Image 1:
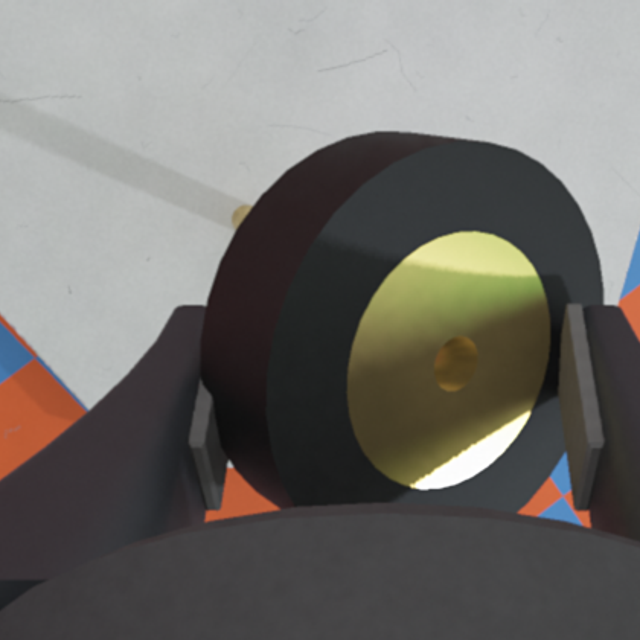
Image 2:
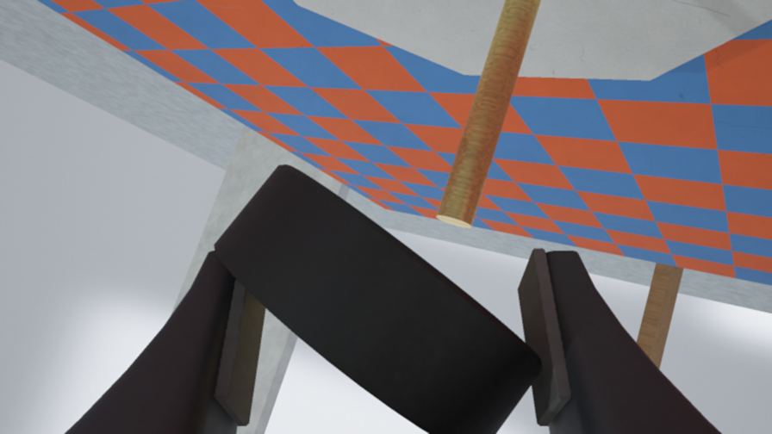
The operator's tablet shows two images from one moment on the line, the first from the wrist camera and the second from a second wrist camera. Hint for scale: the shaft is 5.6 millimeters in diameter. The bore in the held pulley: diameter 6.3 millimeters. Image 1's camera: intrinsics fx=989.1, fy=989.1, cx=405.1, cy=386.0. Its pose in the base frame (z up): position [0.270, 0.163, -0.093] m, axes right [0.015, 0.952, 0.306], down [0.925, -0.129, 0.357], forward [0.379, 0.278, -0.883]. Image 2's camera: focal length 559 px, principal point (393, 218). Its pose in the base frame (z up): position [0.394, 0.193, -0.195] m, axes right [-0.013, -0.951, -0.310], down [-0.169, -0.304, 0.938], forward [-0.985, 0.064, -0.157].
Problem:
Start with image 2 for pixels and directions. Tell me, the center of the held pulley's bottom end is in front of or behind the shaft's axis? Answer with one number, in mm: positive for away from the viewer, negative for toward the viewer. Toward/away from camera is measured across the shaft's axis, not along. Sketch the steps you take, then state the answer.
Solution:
Image 2: leading end at (409, 262), shaft at (453, 221)
Image 1: leading end at (377, 333), shaft at (327, 321)
Let g be the gap along the axis, d the offset away from image 2's camera, and s the offset to the right in image 2
s ≈ -4.5 mm
In image 2 it looks 7.9 mm out along the axis: 0.98 g + 0.18 d = 7.9
In image 1 it looks 4.9 mm out along the axis: 0.38 g - 0.78 d - 0.5 s = 4.9
Solving: g = 8.0 mm, d = 0.5 mm
Answer: 0.5
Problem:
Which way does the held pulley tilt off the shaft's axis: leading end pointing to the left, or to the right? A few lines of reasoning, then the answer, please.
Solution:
Leading end at (409, 262)
10 mm back along its center line: (369, 315)
If it were straight, that would be at (389, 326)
The difference has a component of 22.5 px to the left
At about 6.71 px/mm, that's 22.5 / 6.71 = 3.4 mm
Its back end leans asin(3.4 / 10) = 20° that way, so its leading end points to the right
Answer: right
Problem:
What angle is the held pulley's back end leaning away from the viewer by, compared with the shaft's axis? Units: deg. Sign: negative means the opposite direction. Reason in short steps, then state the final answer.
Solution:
If it were straight, the held pulley would be seen about 85° from end-on
It's seen about 87° from end-on
Its back end leans 87 - 85 = 2° away from the viewer, so its leading end points toward the viewer
Answer: 2
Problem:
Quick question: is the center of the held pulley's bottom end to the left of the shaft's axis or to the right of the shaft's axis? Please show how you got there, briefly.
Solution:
Leading end at (409, 262), shaft at (453, 221)
Gap along the axis ≈ 8.0 mm
Pushed straight on, it lands at (425, 213)
Its miss has a component of 29.5 px to the left
Scale that way ≈ 6.56 px/mm
Offset = 29.5 / 6.56 = 4.5 mm
Answer: left
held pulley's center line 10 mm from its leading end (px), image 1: (428, 353)
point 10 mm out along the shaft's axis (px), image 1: (346, 346)
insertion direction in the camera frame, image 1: [-0.31, -0.36, 0.88]
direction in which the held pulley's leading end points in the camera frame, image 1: [-0.61, -0.27, 0.75]
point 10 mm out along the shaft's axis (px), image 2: (434, 284)
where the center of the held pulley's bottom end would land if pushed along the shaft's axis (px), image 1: (360, 314)
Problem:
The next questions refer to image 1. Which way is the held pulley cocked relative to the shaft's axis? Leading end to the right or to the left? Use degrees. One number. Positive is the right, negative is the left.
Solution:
-20
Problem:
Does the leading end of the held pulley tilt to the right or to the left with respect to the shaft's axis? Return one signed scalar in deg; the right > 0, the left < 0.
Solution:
-20
